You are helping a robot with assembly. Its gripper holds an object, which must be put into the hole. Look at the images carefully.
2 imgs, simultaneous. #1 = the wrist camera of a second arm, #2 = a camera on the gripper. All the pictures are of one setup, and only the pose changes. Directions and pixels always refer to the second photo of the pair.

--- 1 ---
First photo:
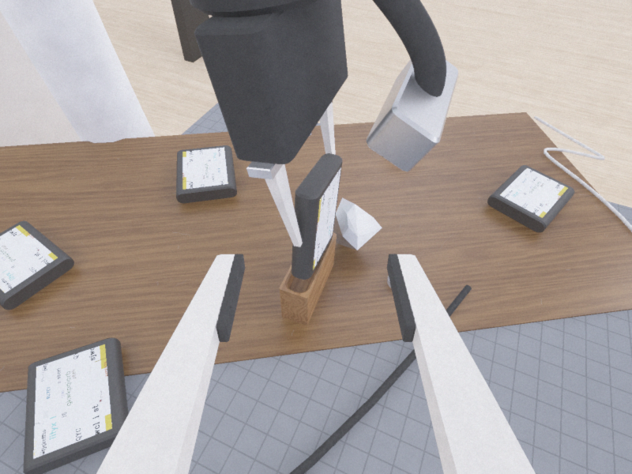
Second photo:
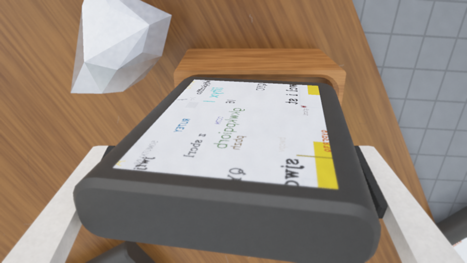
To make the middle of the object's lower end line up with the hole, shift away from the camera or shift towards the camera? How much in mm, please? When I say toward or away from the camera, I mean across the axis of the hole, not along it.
Away, 2 mm
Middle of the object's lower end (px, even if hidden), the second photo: (255, 98)

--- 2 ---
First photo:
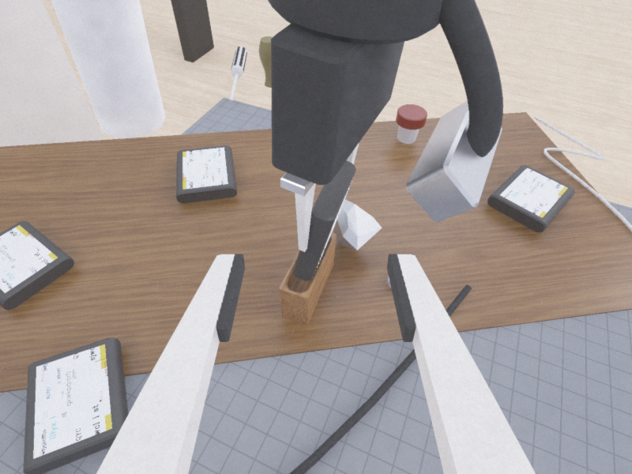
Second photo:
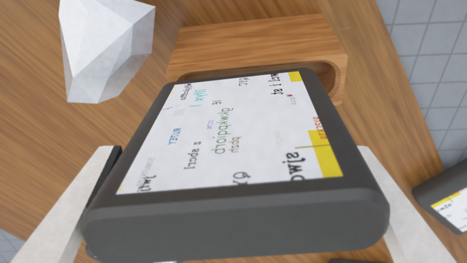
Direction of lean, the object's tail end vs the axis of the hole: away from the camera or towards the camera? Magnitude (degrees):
Towards, 11 degrees
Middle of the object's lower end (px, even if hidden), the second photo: (238, 92)

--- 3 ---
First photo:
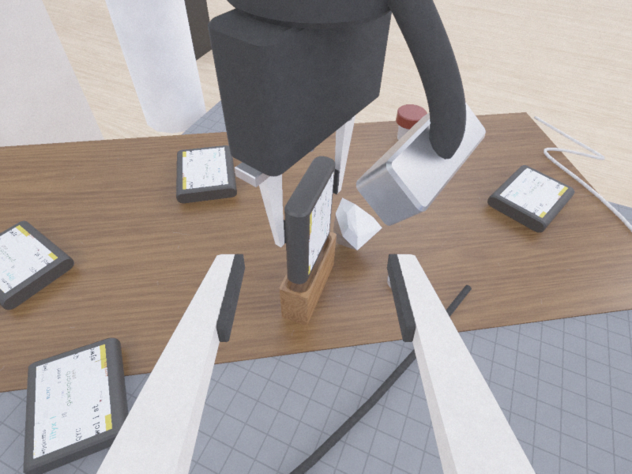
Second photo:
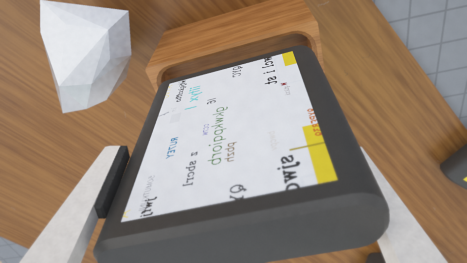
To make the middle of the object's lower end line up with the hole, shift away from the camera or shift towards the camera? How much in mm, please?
0 mm
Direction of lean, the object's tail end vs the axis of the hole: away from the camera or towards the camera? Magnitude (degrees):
0 degrees
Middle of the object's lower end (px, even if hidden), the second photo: (235, 80)

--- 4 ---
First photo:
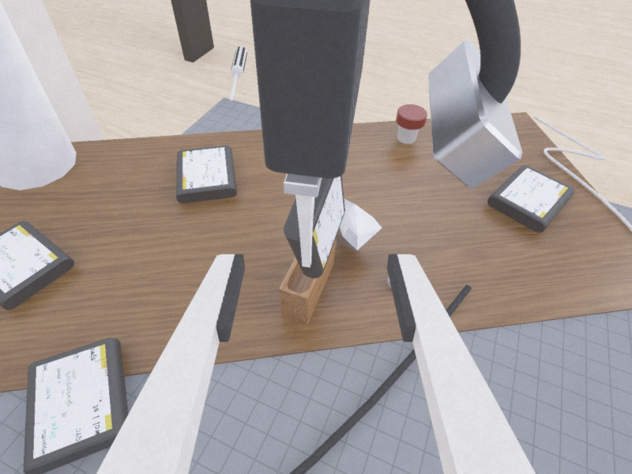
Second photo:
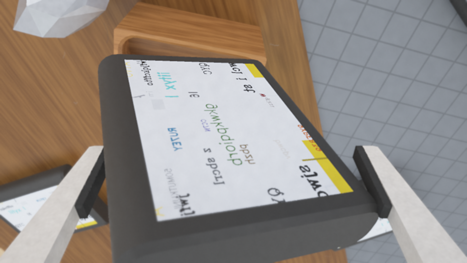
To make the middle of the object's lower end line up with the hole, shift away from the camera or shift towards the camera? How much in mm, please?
Away, 11 mm
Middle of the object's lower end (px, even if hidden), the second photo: (187, 74)

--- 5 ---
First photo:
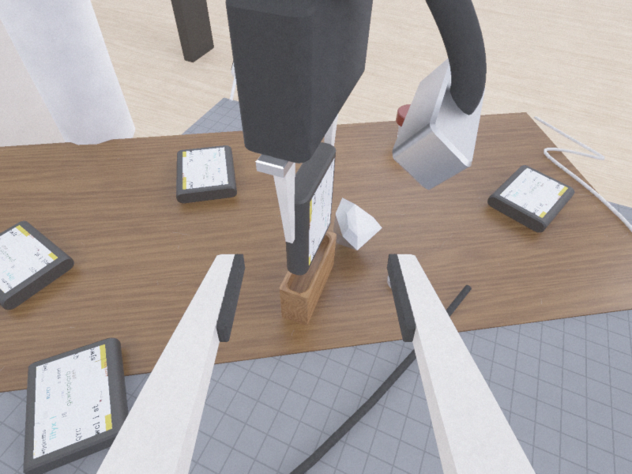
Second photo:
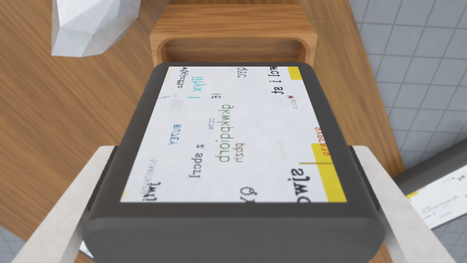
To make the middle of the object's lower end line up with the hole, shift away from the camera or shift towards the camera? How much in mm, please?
0 mm
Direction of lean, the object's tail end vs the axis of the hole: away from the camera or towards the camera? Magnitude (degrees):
0 degrees
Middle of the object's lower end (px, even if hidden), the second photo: (233, 79)

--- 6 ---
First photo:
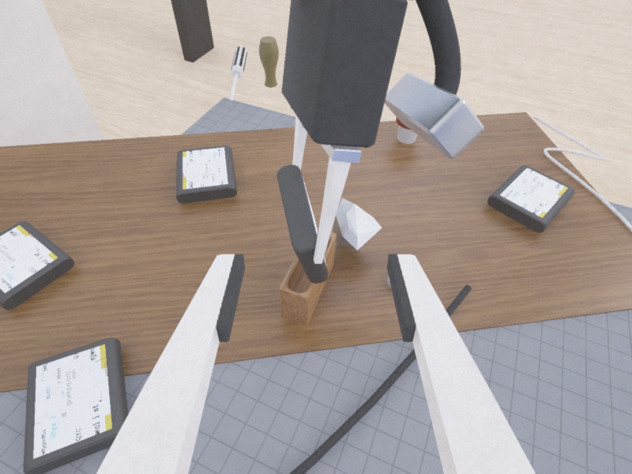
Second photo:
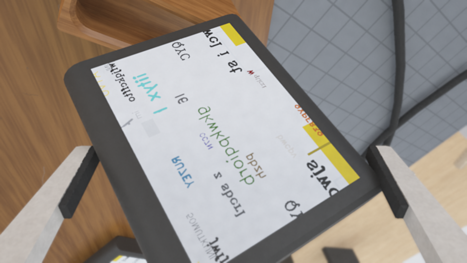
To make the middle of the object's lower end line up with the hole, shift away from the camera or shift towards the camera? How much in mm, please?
Away, 2 mm
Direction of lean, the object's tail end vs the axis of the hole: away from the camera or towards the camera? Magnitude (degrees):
Away, 14 degrees
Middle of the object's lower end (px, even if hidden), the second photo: (160, 51)
